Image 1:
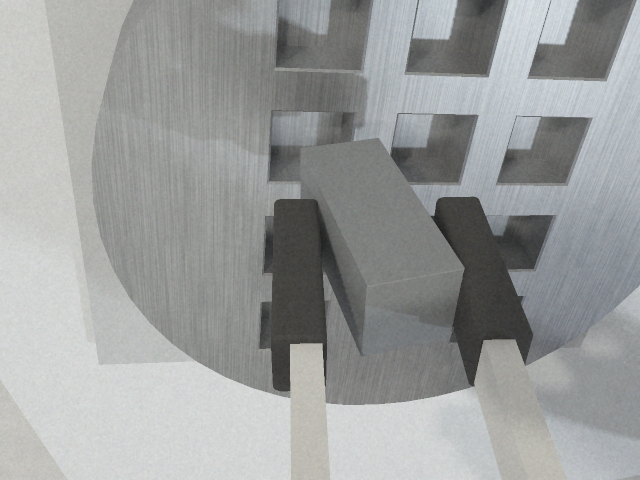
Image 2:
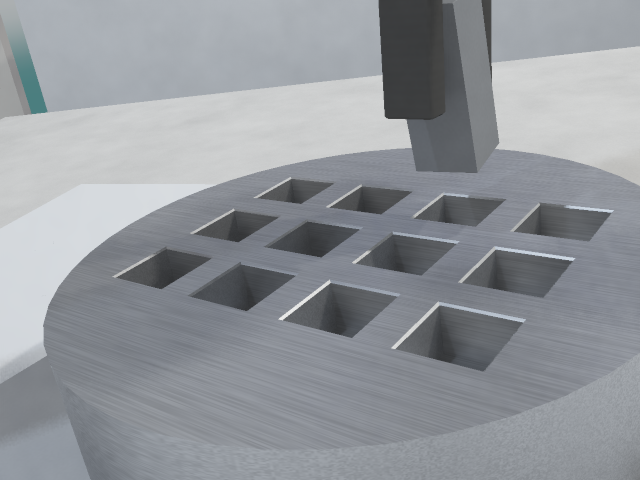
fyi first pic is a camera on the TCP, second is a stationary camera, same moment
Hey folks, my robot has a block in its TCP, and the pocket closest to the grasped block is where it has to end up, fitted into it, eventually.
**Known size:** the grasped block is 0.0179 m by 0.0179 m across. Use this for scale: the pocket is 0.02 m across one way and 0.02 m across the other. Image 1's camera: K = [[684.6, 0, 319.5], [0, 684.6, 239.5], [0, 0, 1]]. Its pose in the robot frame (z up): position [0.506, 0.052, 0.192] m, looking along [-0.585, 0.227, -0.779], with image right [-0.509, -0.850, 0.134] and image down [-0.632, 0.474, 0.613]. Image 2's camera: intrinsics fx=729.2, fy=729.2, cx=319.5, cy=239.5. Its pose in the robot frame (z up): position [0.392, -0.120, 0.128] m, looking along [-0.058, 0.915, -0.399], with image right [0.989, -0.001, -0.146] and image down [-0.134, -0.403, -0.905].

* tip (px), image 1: (338, 176)
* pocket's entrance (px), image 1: (311, 149)
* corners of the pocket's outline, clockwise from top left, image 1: (273, 112), (355, 113), (345, 182), (269, 182)
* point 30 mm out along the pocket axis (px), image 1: (328, 220)
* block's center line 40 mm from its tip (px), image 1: (401, 294)
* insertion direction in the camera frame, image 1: [-0.13, -0.61, 0.78]
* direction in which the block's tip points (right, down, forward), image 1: [-0.27, -0.61, 0.74]
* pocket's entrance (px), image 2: (458, 208)
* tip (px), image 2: (458, 157)
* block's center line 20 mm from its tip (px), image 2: (447, 90)
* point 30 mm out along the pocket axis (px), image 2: (451, 109)
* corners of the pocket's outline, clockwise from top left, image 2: (412, 217), (443, 193), (504, 199), (474, 225)
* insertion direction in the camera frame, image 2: [0.15, 0.91, 0.40]
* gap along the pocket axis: 17.5 mm
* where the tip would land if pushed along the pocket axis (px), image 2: (462, 214)
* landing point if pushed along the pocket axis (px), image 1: (327, 138)
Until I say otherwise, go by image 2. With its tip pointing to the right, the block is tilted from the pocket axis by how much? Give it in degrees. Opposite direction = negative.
4
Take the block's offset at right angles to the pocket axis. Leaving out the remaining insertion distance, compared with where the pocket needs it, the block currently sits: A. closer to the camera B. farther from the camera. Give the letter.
A
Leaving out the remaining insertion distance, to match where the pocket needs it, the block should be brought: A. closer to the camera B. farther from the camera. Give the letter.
B
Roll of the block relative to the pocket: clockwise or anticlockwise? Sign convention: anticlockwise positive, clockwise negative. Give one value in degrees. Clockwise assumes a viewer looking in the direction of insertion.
5
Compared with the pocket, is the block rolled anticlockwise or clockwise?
anticlockwise
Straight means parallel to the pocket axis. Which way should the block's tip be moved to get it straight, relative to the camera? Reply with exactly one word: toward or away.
toward
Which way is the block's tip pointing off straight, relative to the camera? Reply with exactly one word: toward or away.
away
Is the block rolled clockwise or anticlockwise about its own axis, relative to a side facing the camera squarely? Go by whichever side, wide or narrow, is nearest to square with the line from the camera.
clockwise
